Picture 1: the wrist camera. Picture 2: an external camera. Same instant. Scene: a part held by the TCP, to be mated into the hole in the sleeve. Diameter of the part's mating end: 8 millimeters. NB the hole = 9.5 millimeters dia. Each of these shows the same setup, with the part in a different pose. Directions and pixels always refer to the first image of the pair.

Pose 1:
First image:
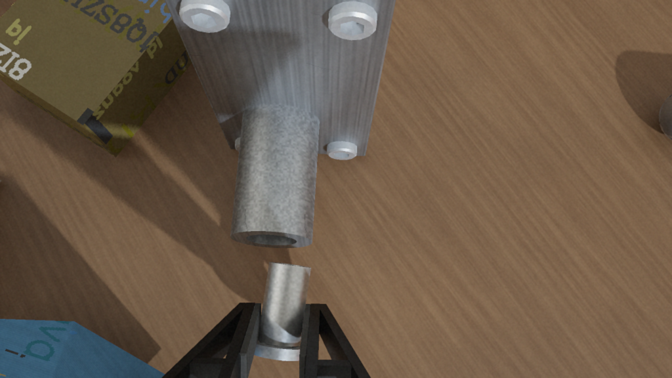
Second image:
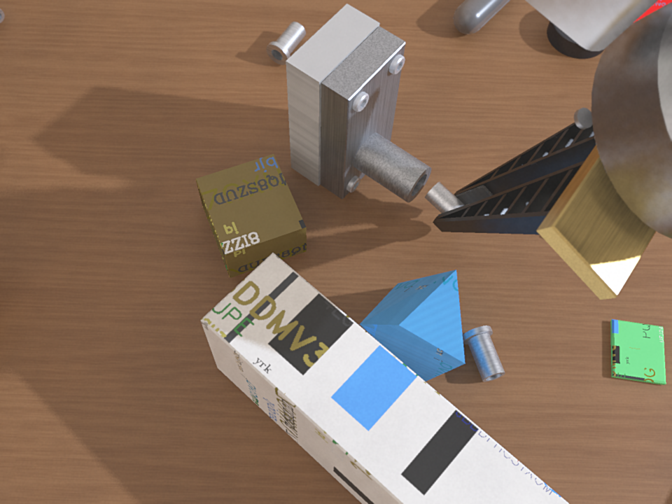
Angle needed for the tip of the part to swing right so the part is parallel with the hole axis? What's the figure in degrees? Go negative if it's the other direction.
-4
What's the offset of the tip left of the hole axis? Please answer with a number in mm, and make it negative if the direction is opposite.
-3.9
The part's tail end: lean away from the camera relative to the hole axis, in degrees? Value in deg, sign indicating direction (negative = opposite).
11
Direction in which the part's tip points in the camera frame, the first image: [0.14, -0.98, 0.11]
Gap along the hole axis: 3.8 mm

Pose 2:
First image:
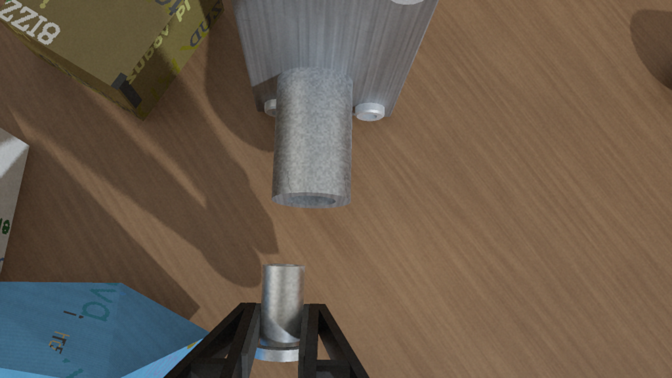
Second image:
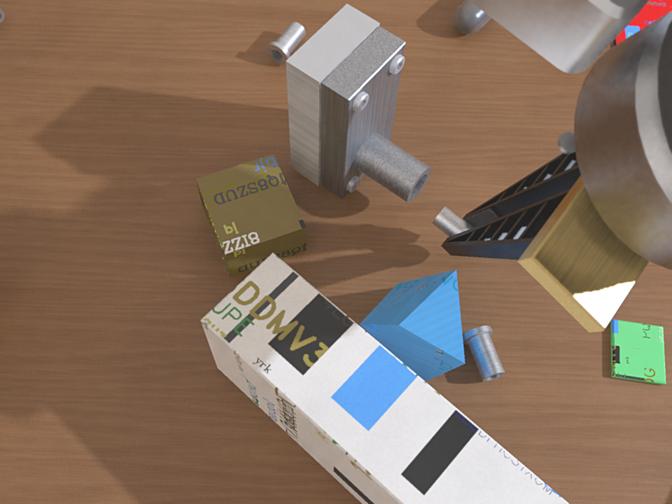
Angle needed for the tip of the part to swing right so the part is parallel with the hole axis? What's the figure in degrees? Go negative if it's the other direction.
0
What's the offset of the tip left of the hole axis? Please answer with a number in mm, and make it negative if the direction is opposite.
4.7
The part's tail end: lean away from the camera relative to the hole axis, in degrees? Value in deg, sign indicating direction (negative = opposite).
9
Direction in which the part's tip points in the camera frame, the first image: [0.03, -1.00, 0.07]
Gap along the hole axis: 12.3 mm

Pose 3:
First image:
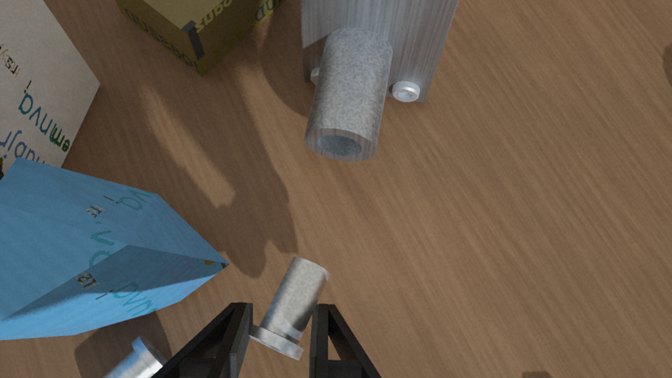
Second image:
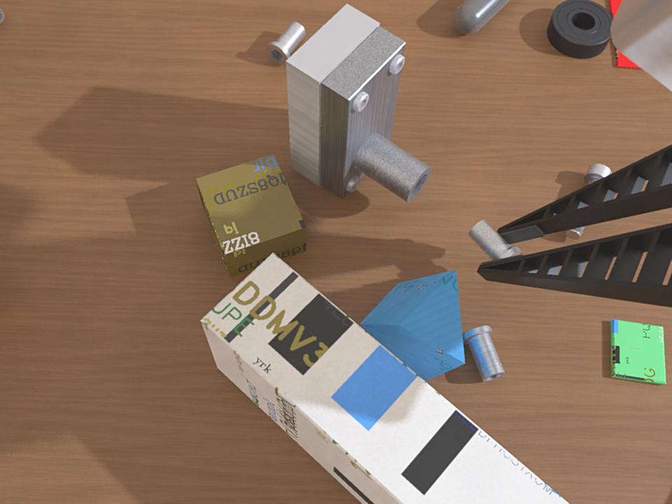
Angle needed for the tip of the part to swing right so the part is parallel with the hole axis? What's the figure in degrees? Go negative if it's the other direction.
-14
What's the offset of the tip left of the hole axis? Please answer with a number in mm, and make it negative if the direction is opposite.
0.8
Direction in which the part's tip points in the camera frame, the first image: [0.41, -0.85, 0.33]
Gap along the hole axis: 25.8 mm

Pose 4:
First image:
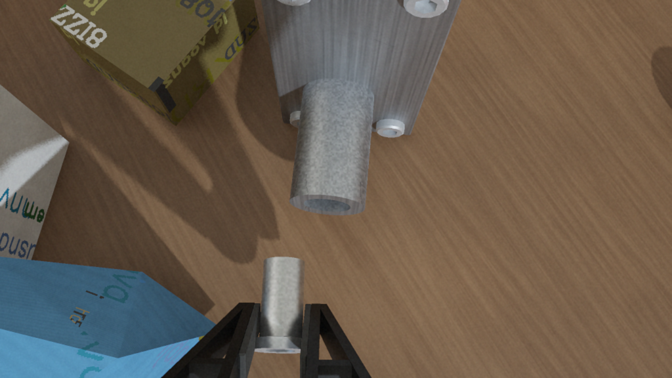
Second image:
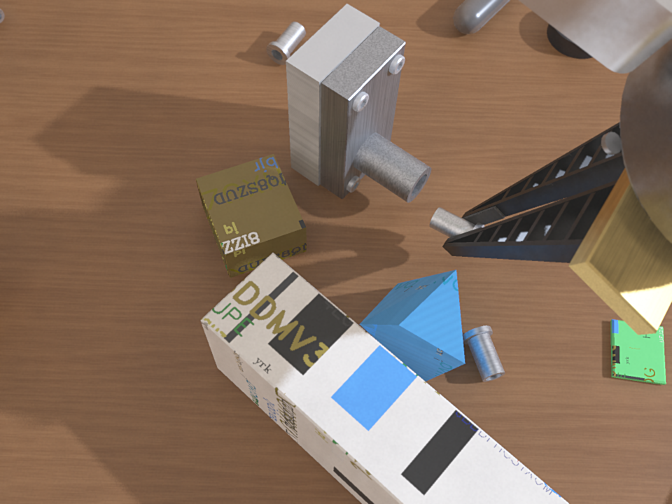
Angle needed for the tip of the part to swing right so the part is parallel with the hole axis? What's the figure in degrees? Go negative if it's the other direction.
4
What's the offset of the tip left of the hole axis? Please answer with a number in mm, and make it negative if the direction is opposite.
7.2
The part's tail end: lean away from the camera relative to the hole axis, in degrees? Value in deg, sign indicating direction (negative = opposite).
-5
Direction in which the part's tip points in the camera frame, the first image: [0.01, -0.93, 0.36]
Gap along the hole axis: 12.0 mm
